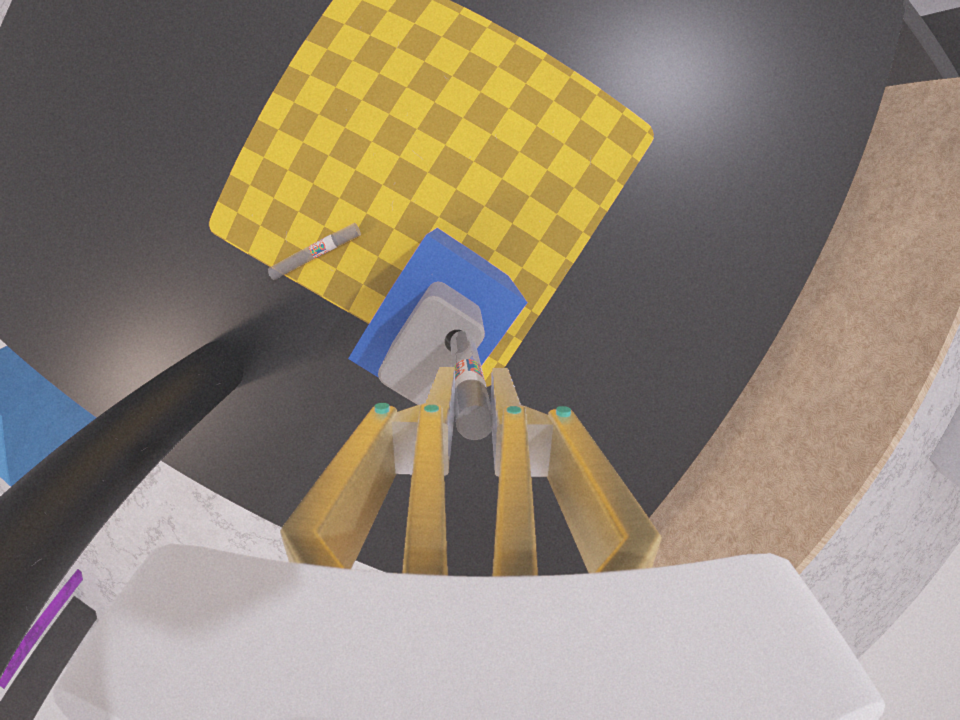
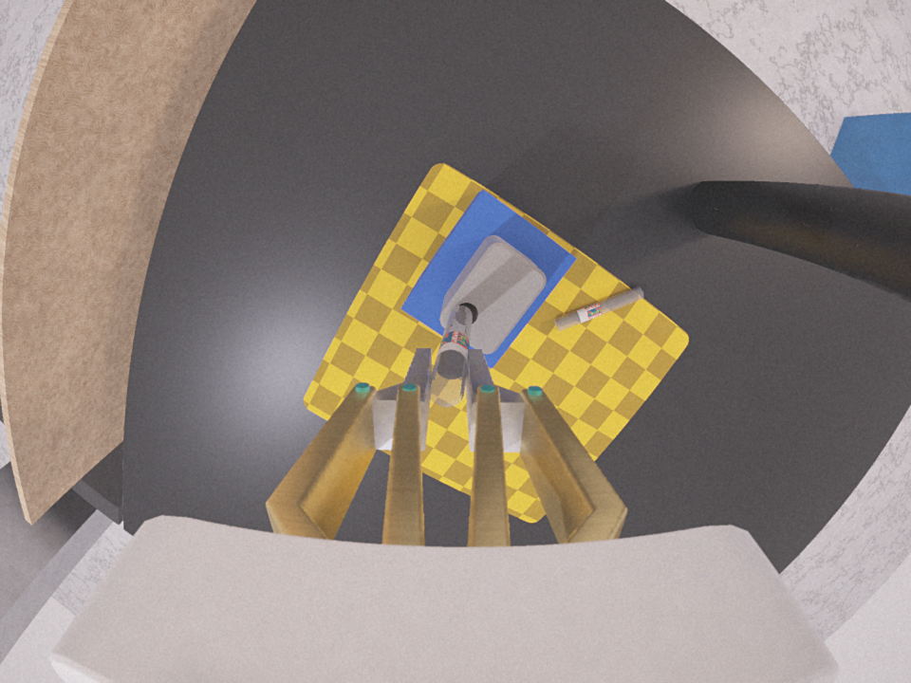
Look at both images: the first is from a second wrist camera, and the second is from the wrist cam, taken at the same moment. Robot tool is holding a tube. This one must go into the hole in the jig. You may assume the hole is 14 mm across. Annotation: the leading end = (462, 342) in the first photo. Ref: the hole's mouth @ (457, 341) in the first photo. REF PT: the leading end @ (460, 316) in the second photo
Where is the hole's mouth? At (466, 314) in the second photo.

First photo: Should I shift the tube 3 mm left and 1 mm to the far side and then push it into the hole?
No. Swing the tube's rear end 2 degrees left, pivoting on its leading end. Then make that move, and push it straight in.
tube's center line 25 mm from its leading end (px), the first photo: (464, 356)
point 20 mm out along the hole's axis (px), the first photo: (456, 352)
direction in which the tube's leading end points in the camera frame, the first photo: [-0.08, -0.32, 0.94]
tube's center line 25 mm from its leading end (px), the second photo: (458, 329)
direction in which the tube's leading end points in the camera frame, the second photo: [0.07, -0.33, 0.94]
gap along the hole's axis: 3 mm
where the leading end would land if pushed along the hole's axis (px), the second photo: (460, 314)
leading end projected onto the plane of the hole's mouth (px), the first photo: (462, 340)
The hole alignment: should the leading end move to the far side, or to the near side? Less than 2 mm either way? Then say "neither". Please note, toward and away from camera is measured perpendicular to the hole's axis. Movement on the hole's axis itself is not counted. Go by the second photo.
neither
